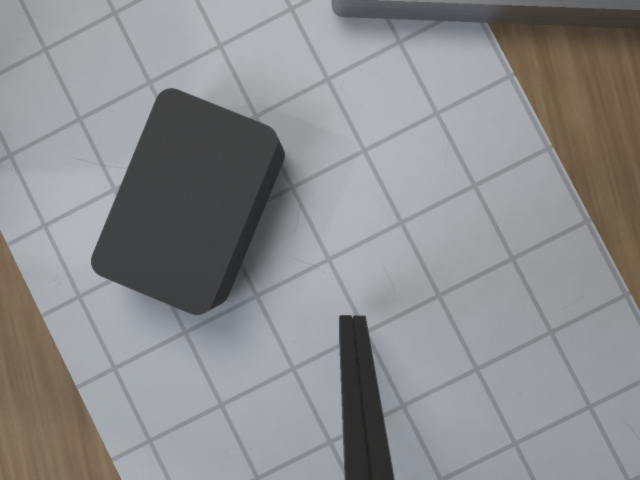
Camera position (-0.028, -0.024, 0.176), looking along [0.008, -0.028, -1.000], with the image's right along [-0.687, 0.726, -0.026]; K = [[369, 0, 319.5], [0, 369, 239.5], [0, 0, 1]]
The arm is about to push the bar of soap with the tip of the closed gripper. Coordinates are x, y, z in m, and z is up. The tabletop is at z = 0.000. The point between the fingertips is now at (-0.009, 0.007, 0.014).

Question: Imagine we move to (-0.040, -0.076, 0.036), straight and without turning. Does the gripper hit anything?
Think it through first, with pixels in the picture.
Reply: Path of the gripper's tip: (352, 325) to (255, 129)
Height above the table: 0.014 m to 0.036 m
Nothing is in the way.
Answer: No

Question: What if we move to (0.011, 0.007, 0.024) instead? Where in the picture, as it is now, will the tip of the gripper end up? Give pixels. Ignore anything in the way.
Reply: (319, 366)
